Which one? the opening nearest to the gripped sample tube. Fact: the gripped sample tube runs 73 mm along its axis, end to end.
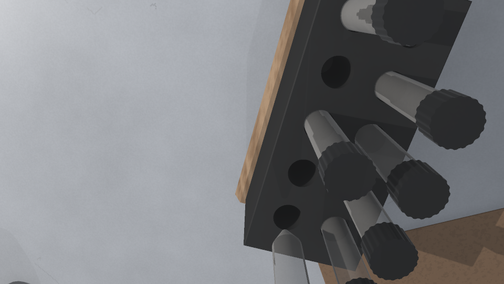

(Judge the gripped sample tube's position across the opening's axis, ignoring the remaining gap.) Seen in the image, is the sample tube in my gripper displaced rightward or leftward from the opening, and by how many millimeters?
Leftward, 1.7 mm
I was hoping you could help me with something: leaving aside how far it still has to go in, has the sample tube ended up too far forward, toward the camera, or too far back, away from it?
back
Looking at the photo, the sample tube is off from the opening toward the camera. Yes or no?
No
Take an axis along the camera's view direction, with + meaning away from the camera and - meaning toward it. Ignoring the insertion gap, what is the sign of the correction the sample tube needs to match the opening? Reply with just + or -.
-
